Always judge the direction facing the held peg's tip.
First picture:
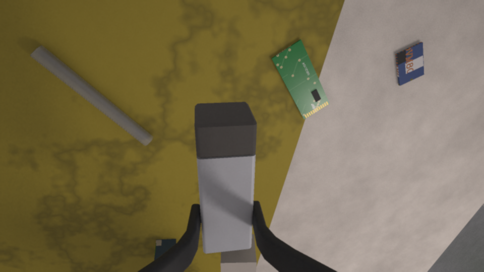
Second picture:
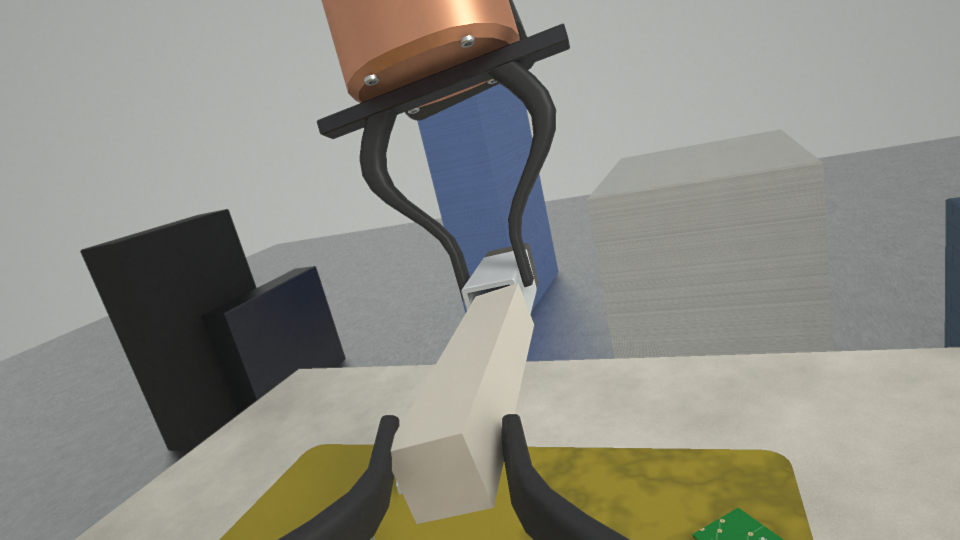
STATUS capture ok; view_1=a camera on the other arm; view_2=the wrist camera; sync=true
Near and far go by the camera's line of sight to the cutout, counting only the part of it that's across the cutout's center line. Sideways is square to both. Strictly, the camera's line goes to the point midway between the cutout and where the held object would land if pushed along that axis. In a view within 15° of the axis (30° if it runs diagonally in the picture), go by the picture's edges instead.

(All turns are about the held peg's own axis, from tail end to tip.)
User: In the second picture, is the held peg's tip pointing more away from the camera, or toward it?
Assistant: Away

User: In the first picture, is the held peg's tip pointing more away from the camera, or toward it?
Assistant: Toward

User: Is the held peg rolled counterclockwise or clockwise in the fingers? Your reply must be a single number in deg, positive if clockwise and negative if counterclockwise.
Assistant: 22

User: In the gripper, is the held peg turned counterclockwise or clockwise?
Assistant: Clockwise
